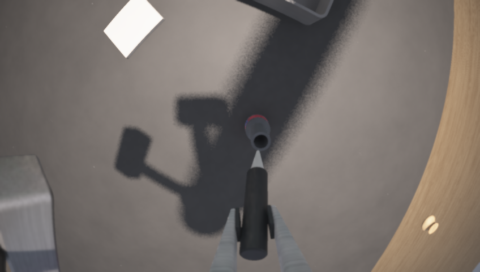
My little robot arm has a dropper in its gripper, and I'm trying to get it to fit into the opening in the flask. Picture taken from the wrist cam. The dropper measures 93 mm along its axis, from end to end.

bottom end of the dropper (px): [258, 151]
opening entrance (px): [260, 141]
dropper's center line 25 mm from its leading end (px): [257, 171]
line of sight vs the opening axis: 21°
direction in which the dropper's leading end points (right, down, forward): [0.07, -0.55, 0.83]
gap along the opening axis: 1.6 mm
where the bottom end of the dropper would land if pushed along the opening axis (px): [257, 150]
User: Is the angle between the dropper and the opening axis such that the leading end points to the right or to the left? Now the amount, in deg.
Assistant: 8° right
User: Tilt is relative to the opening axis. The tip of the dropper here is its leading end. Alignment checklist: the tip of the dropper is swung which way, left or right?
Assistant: right
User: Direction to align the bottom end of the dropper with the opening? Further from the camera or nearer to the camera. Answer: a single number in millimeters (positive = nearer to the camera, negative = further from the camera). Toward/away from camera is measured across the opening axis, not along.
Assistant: 7.3
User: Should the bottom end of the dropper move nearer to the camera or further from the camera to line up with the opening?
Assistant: nearer
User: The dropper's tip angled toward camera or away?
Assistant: toward
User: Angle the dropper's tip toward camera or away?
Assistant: away
